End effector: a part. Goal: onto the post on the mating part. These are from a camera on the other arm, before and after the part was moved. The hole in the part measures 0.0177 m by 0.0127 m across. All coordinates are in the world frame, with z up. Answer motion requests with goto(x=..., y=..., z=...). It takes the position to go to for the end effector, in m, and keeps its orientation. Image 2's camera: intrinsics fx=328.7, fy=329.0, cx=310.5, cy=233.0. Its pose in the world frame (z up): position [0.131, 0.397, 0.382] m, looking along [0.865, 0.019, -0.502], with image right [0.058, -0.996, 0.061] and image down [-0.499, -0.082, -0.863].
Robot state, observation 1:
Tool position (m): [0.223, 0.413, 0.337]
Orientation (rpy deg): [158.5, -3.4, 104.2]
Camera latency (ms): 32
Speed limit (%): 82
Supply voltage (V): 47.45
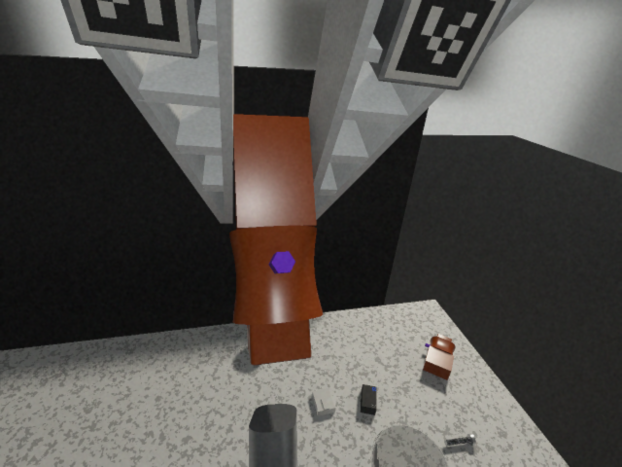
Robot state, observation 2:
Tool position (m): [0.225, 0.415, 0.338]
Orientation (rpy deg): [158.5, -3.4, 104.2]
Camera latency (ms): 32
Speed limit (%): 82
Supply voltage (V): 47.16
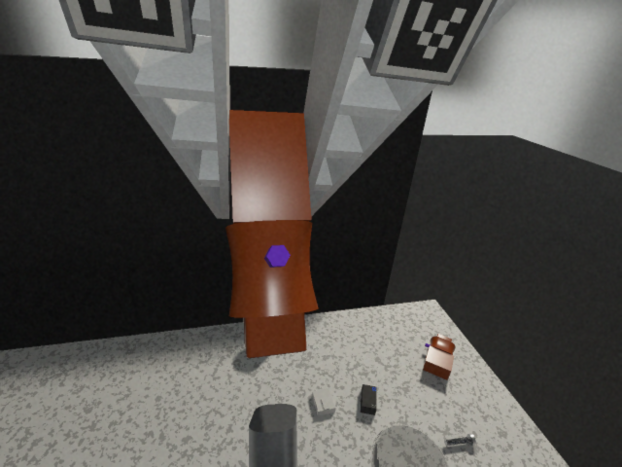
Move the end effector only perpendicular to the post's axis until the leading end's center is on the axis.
goto(x=0.220, y=0.414, z=0.342)
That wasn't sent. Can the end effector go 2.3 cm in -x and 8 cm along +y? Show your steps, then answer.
Now at [0.225, 0.415, 0.338]
Move by [-0.023, 0.080, 0.000]
x: 0.225 - 0.023 = 0.202
y: 0.415 + 0.080 = 0.495
z: 0.338 + 0.000 = 0.338
So: goto(x=0.202, y=0.495, z=0.338)
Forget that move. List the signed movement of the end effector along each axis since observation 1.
[0.002, 0.002, 0.001]
